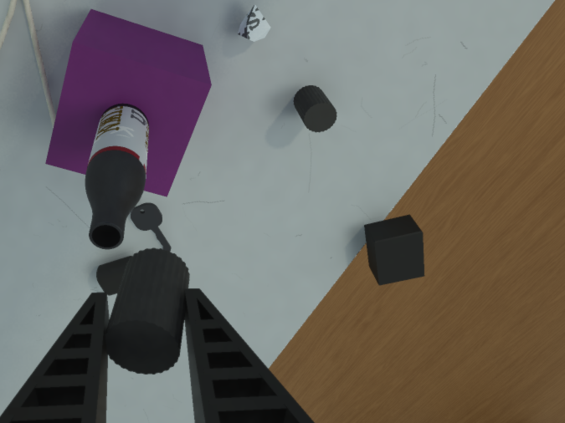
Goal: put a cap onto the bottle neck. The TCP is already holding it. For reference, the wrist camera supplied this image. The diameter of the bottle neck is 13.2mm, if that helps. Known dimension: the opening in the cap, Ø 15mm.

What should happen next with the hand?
Swing the cap's tail end 8° right, pivoting on its leading end. Move the cap 18.6 mm left and 11.7 mm farther from the camera. Then slide it straight on.
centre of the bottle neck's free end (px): (106, 236)
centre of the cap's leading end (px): (157, 273)
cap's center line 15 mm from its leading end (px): (149, 308)
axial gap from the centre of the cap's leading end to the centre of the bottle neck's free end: 30.5 mm
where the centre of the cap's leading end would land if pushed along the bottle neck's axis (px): (158, 216)
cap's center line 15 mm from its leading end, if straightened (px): (156, 310)
